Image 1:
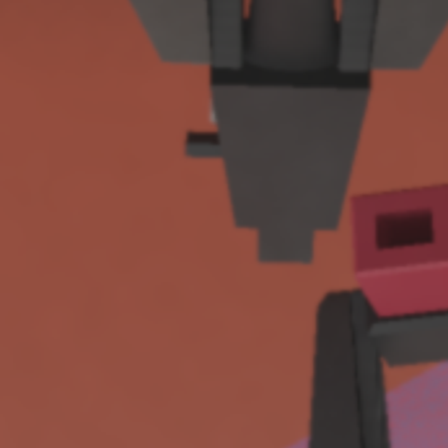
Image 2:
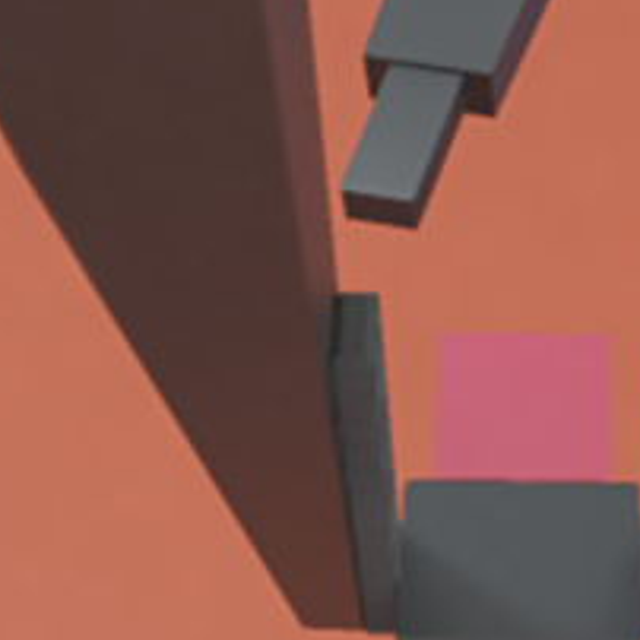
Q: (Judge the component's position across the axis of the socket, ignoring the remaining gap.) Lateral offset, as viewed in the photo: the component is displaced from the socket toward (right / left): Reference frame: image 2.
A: Left
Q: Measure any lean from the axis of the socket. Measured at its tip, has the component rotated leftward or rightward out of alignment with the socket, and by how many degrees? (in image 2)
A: Leftward, 15°
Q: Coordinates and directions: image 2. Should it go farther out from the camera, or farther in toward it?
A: Farther out from the camera, 3.8 mm.
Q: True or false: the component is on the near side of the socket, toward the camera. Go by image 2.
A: True
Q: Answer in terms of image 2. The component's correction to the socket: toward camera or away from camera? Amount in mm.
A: Away from camera, 3.8 mm.
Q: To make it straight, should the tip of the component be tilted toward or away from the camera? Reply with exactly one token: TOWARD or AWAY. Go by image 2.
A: TOWARD
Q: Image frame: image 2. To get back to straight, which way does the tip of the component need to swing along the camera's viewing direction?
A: Toward the camera
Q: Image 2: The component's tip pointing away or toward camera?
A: away
